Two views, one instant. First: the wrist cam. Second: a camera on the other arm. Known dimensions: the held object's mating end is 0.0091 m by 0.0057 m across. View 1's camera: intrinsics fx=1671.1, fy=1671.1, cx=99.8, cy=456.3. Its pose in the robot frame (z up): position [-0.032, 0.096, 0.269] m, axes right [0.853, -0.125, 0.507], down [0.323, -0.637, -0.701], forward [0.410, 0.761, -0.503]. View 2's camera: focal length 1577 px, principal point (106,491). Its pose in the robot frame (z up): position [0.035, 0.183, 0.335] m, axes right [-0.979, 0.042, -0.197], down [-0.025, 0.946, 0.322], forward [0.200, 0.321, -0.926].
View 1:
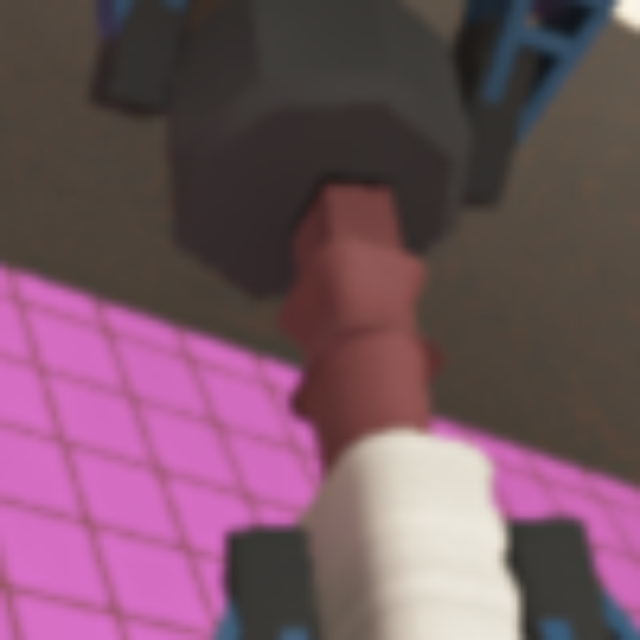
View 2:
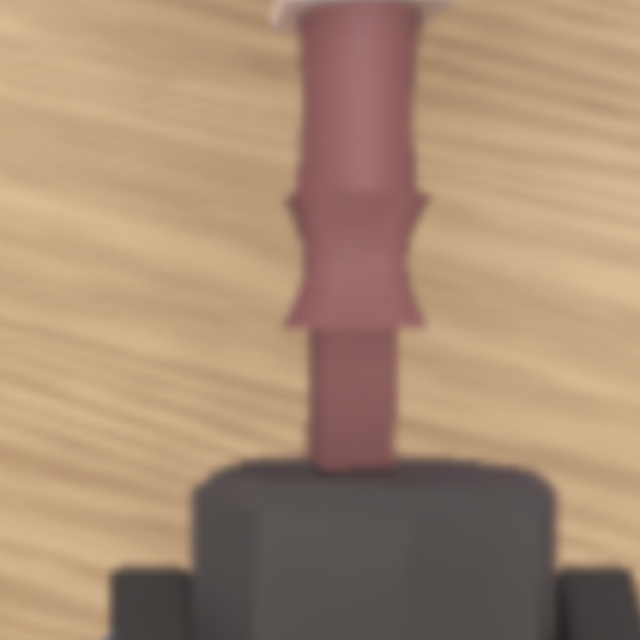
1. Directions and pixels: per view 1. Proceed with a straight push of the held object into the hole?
Yes. It's lined up and straight, so slide it straight in.
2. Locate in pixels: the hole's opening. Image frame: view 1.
(337,213)
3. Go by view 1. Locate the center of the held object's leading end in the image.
(337,216)
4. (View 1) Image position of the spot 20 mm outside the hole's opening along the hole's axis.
(363,378)
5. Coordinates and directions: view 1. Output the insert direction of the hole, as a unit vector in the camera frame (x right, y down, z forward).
[-0.02, -0.77, 0.64]
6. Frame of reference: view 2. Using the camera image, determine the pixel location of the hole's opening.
(350,468)
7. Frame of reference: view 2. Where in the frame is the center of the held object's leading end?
(350,463)
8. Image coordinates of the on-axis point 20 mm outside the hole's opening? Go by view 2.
(355,202)
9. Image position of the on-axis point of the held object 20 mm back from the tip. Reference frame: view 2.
(355,197)
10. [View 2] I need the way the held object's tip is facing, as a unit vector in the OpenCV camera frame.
[0.00, 0.99, 0.12]
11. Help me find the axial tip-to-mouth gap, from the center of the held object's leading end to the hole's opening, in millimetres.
0 mm
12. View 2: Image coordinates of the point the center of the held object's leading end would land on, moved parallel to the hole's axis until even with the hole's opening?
(350,468)
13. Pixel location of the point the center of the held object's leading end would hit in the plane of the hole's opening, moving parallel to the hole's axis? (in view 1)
(336,214)
